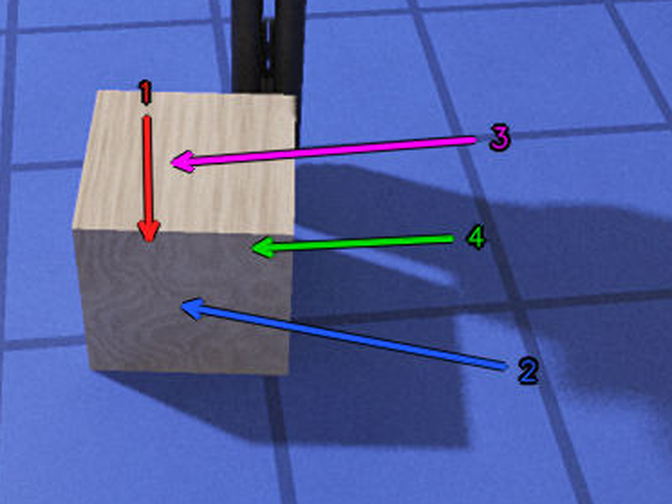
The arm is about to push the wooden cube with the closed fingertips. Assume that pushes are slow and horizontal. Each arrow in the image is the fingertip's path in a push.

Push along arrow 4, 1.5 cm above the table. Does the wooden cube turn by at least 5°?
No.
